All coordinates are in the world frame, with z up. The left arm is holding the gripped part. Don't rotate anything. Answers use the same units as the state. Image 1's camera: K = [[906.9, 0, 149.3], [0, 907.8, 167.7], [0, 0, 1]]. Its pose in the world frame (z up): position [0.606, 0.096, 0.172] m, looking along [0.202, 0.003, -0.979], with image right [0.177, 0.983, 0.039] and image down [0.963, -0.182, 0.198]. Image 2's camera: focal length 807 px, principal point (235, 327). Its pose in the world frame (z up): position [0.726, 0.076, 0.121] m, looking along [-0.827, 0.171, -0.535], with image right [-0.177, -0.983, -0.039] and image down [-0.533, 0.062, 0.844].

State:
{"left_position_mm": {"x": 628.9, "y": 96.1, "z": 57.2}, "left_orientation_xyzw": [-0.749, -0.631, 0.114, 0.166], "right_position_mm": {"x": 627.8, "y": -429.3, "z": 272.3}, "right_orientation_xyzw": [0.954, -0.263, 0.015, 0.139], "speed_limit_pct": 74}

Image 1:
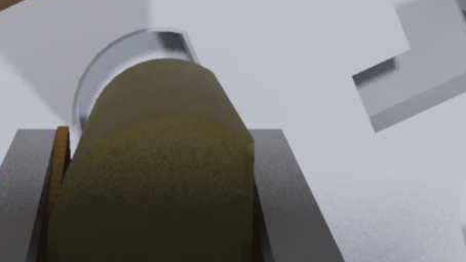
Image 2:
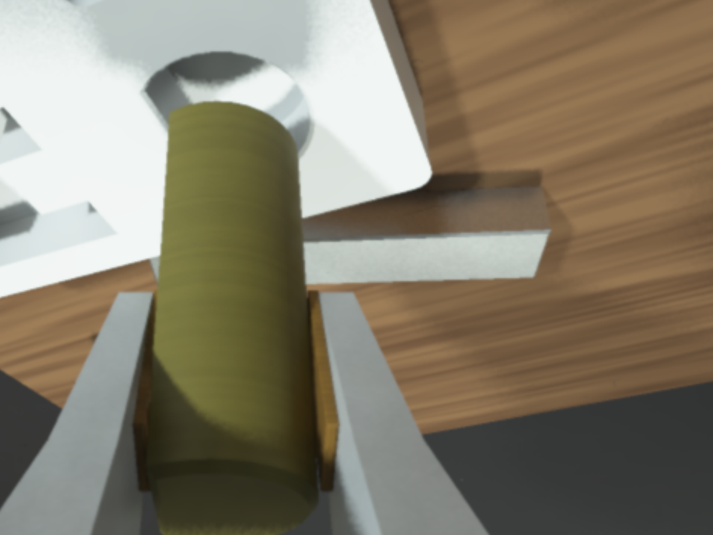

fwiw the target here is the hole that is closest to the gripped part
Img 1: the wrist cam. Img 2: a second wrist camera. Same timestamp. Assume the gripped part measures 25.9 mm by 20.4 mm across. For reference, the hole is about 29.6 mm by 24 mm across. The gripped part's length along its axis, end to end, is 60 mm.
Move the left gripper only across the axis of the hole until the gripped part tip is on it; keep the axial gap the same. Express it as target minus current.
{"x": -1.8, "y": 0.0, "z": 0.0}
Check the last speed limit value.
74%
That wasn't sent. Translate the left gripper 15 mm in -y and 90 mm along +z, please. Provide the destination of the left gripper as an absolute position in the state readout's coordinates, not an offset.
{"x": 628.9, "y": 81.1, "z": 147.2}
